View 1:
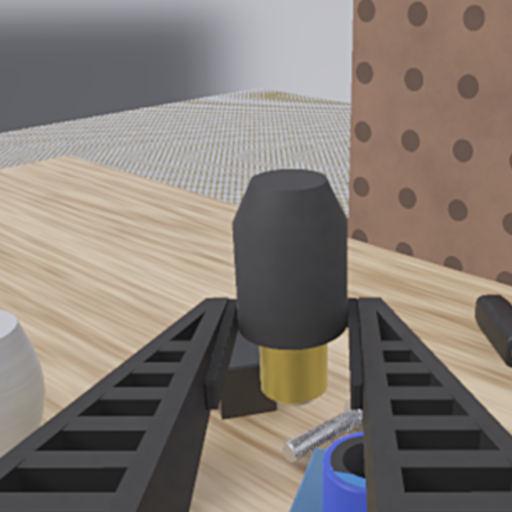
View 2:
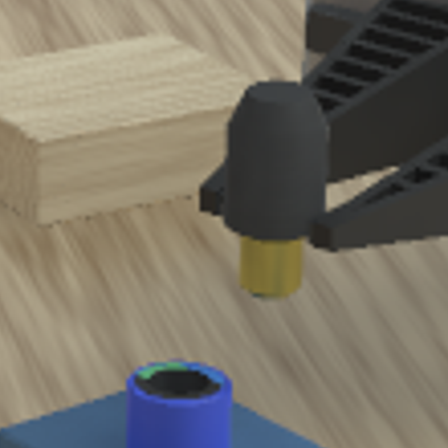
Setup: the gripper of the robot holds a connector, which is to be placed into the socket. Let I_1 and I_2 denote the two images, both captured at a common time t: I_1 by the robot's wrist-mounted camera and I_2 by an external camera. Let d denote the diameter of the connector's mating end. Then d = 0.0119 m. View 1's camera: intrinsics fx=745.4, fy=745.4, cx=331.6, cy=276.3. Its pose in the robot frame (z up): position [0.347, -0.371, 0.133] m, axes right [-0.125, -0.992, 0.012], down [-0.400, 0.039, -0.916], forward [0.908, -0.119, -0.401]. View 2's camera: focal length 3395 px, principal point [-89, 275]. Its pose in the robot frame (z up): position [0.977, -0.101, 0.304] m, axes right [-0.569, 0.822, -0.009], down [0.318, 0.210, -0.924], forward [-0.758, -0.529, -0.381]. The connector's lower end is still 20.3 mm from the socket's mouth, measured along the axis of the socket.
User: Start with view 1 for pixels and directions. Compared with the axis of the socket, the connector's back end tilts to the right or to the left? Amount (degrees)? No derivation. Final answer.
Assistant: left, 0.9°

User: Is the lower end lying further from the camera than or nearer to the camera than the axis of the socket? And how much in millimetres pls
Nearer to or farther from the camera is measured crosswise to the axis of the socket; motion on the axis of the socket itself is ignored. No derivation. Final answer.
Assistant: nearer, 7.7 mm

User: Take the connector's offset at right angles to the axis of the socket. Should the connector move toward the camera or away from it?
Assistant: away

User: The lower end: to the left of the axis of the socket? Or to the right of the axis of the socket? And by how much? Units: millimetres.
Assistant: left, 14.8 mm

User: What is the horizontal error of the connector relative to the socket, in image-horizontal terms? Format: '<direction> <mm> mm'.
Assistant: left 14.8 mm

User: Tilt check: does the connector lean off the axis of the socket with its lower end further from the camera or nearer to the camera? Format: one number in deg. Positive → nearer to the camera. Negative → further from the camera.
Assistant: 0.0
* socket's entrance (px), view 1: [372, 460]
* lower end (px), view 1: [295, 393]
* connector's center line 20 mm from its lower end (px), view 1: [292, 291]
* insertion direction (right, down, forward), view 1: [-0.01, 0.92, 0.40]
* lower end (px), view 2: [269, 291]
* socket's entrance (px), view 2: [179, 381]
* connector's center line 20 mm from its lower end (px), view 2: [274, 191]
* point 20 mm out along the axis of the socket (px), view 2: [181, 284]
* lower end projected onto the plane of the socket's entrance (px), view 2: [266, 390]
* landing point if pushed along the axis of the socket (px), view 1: [295, 484]

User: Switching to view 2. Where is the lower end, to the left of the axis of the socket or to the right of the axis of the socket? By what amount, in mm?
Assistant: right, 16.5 mm

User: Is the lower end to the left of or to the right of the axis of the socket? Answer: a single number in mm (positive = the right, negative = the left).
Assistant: 16.5

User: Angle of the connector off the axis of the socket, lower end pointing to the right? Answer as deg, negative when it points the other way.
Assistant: -0.8

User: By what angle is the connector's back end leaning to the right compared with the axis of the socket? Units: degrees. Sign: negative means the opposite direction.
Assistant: 0.8
